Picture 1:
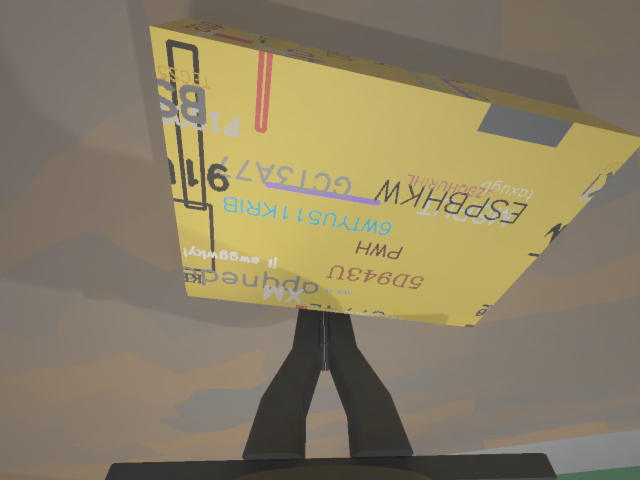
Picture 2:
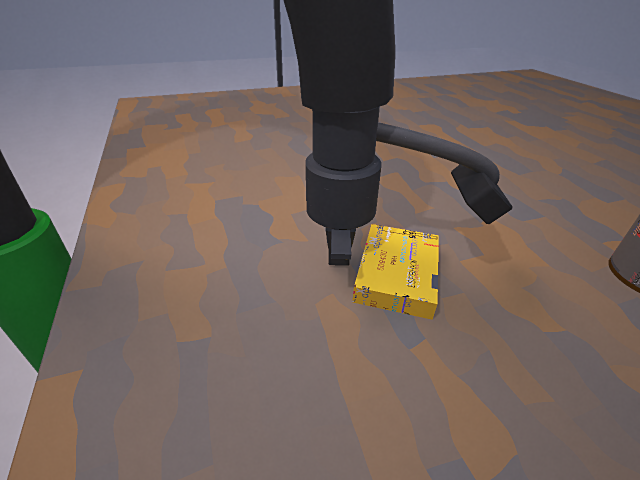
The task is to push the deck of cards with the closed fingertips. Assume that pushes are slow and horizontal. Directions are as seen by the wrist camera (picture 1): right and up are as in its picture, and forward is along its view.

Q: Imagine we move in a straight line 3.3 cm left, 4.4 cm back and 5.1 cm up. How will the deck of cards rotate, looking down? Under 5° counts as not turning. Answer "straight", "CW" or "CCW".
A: CW
